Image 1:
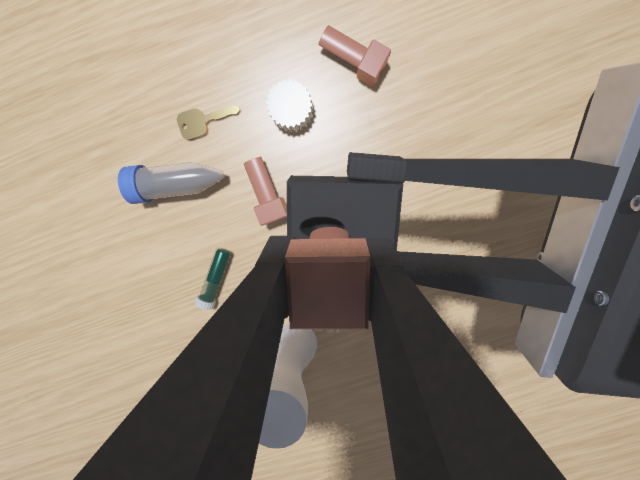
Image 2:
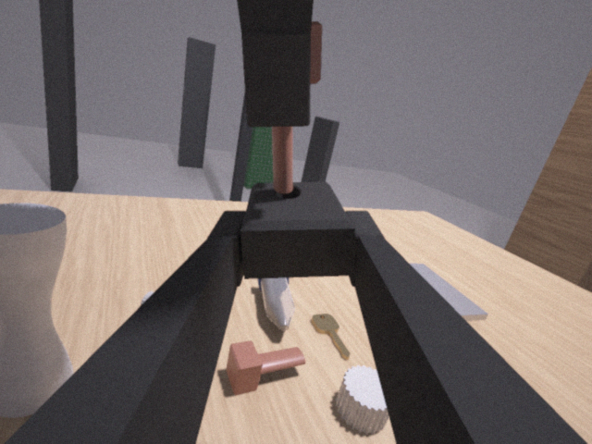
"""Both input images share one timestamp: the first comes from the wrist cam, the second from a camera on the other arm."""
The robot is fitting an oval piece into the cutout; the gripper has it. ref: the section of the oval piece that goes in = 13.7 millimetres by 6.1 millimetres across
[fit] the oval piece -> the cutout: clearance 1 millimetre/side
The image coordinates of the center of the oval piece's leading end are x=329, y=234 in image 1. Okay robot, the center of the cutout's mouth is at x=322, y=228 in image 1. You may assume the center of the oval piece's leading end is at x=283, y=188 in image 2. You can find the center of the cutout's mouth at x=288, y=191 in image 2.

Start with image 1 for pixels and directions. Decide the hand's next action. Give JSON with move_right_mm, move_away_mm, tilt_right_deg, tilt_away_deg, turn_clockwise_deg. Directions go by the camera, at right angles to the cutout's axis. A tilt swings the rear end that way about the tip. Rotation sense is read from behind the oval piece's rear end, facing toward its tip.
{"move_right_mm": -2.8, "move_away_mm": -1.6, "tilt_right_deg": 0, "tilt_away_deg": 0, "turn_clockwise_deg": 3}
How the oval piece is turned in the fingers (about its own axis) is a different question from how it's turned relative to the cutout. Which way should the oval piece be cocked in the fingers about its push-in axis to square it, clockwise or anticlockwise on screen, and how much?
clockwise, 2°
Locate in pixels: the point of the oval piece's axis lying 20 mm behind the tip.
x=329, y=256
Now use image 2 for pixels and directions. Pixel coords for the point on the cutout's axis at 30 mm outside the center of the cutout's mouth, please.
x=287, y=93
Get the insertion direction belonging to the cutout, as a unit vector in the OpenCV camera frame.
[0.00, 0.93, 0.38]
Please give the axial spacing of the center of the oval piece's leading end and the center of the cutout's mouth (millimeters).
2
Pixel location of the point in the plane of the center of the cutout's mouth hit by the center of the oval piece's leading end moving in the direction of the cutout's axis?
x=283, y=193
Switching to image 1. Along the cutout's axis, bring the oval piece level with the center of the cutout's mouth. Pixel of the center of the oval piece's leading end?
x=329, y=233
